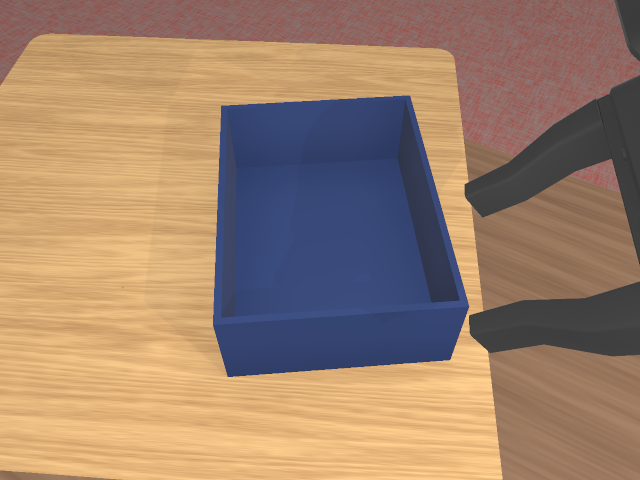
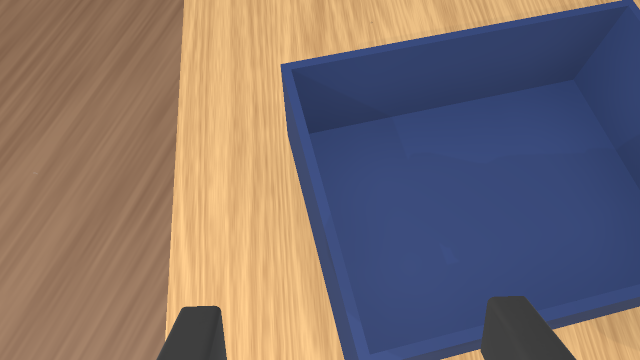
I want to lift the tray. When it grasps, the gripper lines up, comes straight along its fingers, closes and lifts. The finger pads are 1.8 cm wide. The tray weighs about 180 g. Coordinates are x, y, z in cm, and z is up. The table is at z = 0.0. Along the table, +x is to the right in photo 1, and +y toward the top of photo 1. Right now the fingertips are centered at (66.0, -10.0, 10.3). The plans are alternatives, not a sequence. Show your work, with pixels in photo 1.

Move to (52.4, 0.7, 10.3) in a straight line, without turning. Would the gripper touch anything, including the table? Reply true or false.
Path of the gripper's tip: (476, 261) to (204, 110)
Height above the table: 10.3 cm to 10.3 cm
Nothing is in the way.
Answer: false

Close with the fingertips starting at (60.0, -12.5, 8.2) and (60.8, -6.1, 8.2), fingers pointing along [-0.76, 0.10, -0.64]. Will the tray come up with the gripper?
Open fingertips: (344, 336) and (356, 227)
Their height above the table: 8.2 cm
Way in: clear.
Between the pads: nothing. They close 2.2 cm to the side of it.
Answer: No.

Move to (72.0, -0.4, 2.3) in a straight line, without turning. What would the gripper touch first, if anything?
Path of the gripper's tip: (476, 261) to (519, 217)
Height above the table: 10.3 cm to 2.3 cm
Nothing is in the way.
Answer: Nothing
